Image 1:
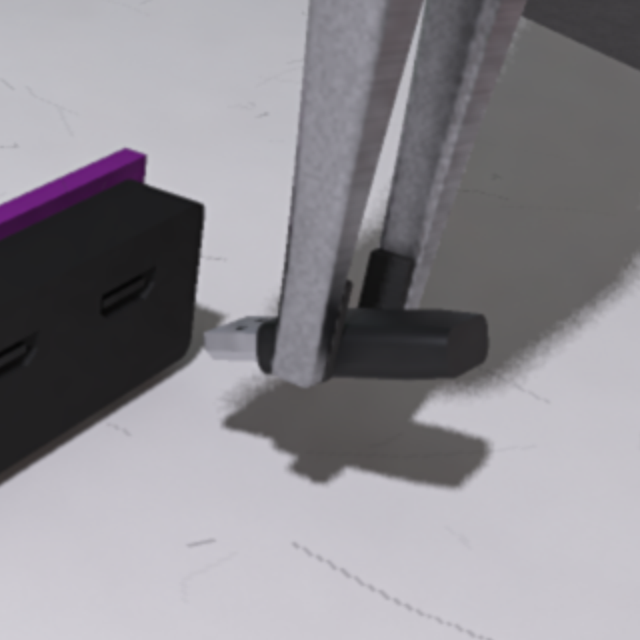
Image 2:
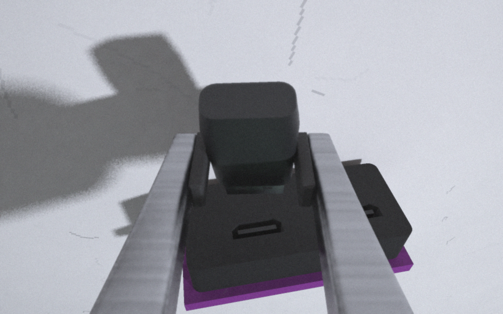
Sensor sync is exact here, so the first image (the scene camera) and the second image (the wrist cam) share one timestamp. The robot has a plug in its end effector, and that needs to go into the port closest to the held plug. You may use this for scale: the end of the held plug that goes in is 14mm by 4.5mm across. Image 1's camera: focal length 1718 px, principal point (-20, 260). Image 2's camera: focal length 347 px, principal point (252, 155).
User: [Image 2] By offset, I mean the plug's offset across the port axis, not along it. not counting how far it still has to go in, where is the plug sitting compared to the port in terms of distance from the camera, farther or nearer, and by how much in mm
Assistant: farther, 1 mm
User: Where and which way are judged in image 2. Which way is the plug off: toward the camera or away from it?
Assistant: Away from the camera, 1 mm.
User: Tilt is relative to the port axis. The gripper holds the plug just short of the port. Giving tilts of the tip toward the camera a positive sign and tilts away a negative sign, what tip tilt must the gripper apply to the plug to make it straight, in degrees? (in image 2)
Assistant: +18°
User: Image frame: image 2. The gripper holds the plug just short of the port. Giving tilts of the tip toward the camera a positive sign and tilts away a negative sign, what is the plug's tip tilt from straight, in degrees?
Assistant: -18°
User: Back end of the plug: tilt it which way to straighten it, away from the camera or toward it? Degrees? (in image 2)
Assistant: Away from the camera, 18°
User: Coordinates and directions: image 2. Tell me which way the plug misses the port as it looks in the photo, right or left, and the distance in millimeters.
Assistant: Left, 1 millimeter
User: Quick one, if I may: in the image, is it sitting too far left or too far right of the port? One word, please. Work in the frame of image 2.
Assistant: left
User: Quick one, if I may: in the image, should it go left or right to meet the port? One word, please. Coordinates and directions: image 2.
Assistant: right
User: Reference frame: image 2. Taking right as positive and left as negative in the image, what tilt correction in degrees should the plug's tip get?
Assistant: -2°
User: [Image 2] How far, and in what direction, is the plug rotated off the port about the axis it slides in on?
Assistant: 10 degrees clockwise
